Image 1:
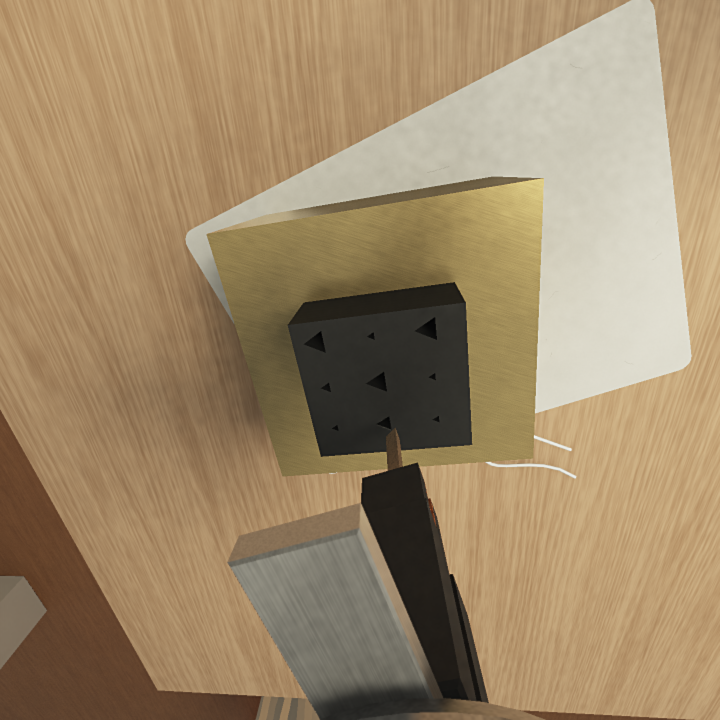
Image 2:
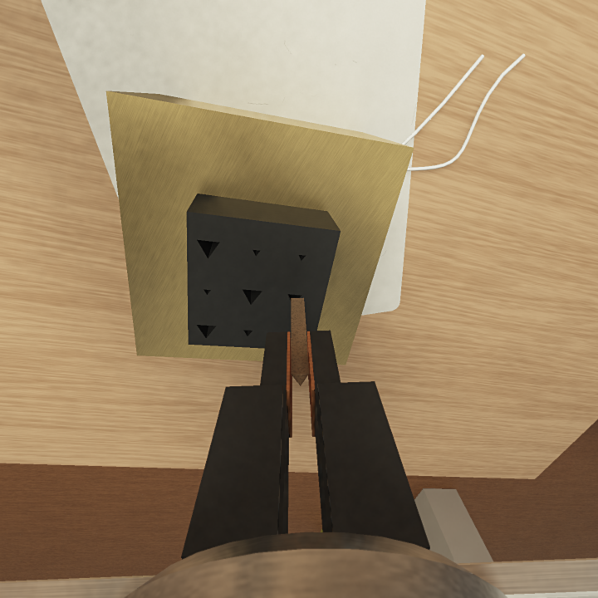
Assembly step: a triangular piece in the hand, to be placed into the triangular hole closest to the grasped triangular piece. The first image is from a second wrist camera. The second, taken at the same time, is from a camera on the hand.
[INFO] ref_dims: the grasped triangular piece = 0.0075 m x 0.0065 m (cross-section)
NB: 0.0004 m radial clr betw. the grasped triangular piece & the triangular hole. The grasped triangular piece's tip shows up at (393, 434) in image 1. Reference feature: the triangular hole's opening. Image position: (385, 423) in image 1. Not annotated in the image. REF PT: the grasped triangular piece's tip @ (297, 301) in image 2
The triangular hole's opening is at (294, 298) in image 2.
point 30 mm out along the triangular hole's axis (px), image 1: (384, 458)
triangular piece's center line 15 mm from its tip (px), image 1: (394, 449)
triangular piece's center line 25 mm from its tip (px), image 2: (298, 322)
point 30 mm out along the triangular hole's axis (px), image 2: (300, 326)
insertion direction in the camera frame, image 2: [-0.12, -0.53, 0.84]
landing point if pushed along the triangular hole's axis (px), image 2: (295, 292)
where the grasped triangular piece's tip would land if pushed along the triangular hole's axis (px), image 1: (393, 423)
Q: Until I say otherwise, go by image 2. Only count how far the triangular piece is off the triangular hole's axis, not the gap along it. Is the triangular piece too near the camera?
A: Yes
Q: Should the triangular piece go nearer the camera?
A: No
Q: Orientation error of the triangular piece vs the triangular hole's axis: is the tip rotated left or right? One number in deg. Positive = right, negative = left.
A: 4.8
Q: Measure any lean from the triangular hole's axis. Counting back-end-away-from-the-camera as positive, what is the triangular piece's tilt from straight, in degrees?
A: -5.5 degrees
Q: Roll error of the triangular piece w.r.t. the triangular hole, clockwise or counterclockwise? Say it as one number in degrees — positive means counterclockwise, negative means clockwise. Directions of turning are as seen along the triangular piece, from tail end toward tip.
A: 10.8
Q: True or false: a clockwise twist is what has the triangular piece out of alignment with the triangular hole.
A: False
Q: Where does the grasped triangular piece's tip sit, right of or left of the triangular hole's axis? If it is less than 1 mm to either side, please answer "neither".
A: right
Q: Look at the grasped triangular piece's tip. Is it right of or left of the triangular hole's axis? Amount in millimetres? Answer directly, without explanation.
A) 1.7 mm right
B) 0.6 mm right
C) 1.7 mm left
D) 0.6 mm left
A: A
